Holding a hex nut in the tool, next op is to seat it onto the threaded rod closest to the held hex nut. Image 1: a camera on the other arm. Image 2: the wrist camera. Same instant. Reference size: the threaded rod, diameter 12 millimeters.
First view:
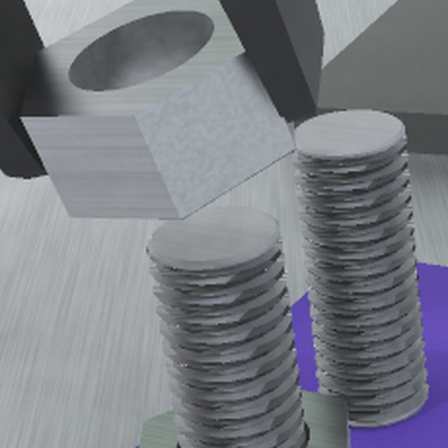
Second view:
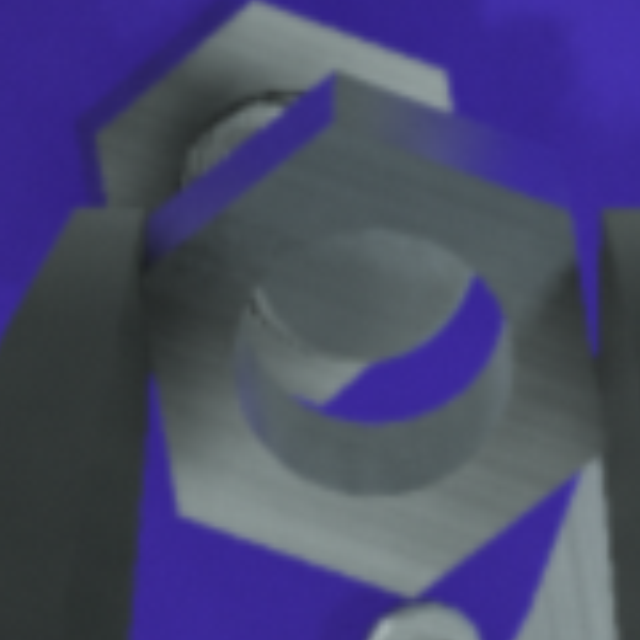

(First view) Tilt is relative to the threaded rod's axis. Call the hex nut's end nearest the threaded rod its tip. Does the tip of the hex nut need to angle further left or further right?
Further left
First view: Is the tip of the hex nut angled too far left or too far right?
Too far right
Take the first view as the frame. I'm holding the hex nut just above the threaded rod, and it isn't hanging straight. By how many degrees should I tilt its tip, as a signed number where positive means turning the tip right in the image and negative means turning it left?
-13.3°
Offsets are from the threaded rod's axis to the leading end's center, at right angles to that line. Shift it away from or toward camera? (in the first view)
Away
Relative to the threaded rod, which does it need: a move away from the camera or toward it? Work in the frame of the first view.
away
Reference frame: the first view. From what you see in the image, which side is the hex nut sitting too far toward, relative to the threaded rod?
The left
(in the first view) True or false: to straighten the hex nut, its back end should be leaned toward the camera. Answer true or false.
false
